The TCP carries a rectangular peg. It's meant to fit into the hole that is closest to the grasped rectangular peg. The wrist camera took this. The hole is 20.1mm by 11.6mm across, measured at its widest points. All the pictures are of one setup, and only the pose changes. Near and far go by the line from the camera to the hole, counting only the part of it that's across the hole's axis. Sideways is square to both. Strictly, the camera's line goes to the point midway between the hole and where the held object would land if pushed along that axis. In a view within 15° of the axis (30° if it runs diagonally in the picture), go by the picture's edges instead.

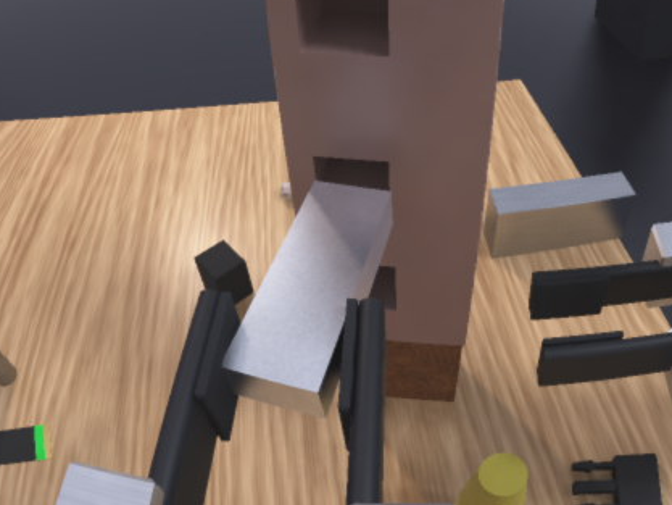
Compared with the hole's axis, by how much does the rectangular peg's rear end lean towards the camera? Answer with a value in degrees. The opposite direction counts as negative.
-2
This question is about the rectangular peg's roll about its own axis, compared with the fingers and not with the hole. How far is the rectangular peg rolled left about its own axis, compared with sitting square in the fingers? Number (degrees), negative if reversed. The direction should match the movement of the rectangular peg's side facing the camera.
2
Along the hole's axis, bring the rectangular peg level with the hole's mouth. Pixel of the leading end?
(360,177)
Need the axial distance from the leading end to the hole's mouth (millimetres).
10

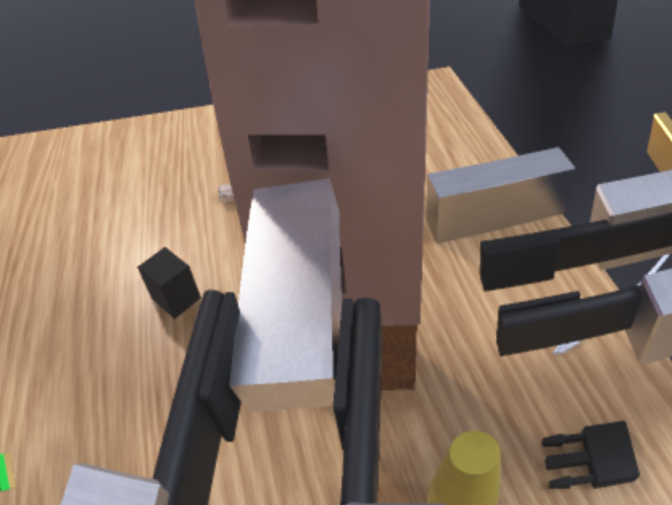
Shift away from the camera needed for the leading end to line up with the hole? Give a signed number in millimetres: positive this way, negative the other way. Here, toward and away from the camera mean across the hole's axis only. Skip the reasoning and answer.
-8
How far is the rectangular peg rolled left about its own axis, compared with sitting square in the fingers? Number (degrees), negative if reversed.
8
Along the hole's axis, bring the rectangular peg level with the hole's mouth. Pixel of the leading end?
(300,177)
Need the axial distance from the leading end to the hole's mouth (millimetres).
9

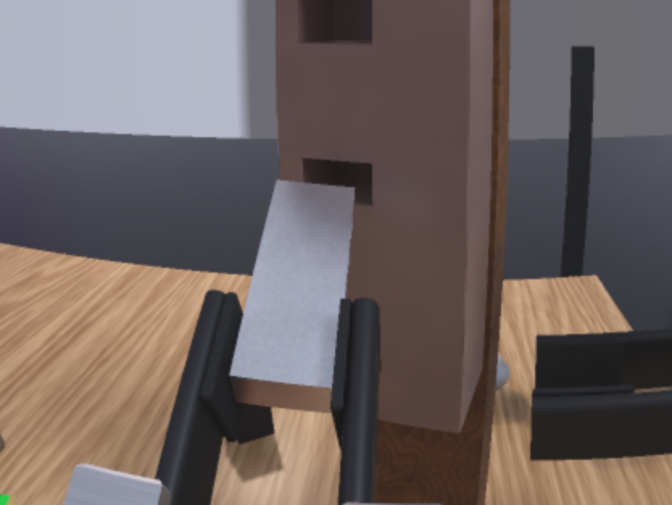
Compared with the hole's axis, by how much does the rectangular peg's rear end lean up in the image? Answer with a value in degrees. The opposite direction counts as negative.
-25
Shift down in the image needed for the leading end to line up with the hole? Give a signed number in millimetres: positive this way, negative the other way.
-3
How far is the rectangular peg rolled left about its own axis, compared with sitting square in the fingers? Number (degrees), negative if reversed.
-6
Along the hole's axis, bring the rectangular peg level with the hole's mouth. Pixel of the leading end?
(330,190)
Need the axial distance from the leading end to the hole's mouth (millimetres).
9

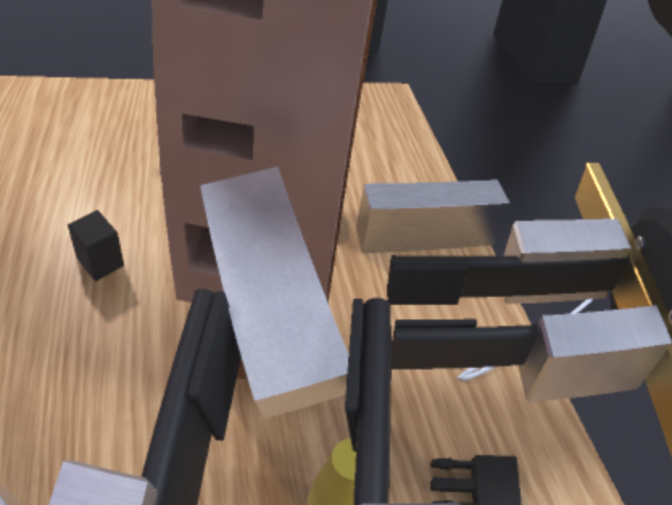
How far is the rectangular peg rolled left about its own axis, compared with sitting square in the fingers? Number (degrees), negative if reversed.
-2
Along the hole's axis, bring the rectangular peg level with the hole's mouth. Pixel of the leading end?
(255,152)
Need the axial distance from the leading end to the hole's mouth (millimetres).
16

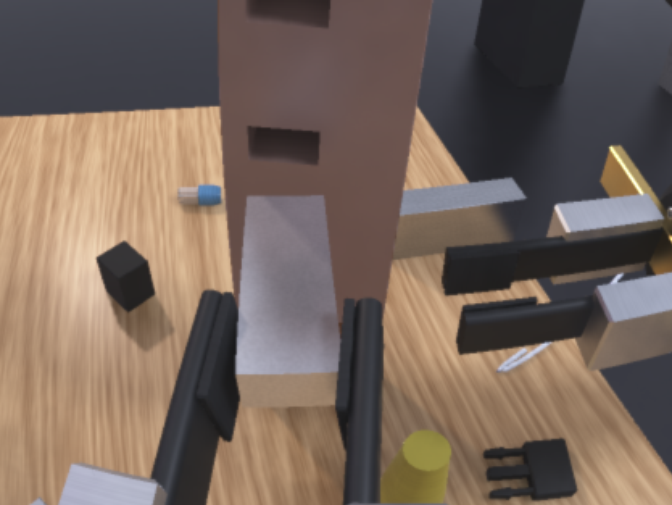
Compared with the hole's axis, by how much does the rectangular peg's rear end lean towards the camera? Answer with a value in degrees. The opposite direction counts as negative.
5
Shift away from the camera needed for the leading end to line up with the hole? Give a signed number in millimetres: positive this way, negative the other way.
-7
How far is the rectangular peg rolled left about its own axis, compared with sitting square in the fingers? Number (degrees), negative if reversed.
-4
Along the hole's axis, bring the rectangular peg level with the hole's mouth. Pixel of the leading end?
(292,168)
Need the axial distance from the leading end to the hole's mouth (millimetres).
19

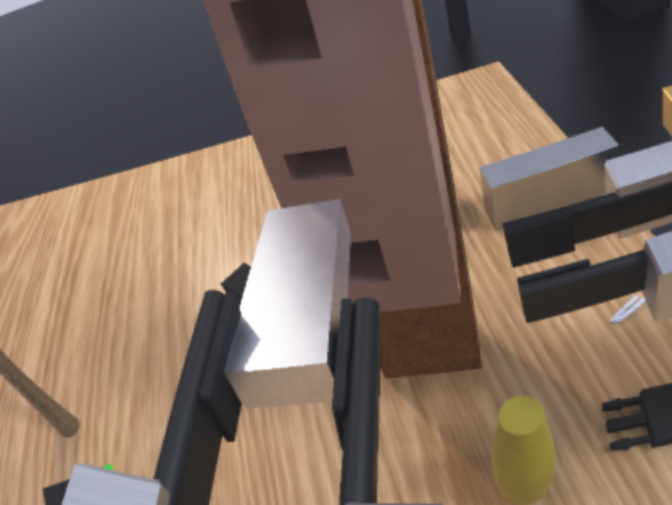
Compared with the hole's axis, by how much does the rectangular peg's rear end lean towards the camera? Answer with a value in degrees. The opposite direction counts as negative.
11
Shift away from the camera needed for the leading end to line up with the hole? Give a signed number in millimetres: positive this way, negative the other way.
6
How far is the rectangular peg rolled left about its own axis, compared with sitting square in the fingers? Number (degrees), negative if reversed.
11
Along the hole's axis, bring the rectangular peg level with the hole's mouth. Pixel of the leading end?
(322,149)
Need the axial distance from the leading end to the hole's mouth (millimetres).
31

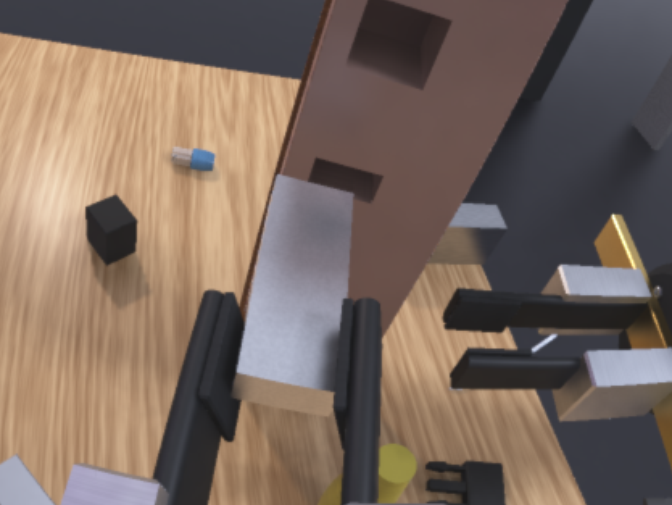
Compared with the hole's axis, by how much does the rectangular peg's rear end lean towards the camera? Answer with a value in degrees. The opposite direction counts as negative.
0
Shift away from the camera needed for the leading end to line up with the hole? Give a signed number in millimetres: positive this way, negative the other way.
8
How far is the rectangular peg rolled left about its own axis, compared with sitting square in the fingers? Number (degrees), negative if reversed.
-19
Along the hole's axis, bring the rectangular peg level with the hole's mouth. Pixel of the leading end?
(318,154)
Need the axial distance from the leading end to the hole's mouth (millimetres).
19

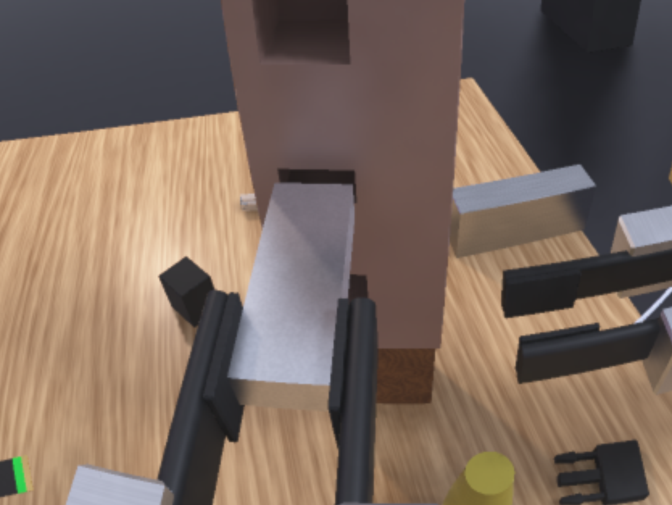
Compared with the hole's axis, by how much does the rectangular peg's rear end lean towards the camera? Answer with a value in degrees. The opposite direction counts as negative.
0
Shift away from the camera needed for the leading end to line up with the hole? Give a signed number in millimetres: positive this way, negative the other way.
0
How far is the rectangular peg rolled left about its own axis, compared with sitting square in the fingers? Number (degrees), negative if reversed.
0
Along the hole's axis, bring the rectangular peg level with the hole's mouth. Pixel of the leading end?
(317,186)
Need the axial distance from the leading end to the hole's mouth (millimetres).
5
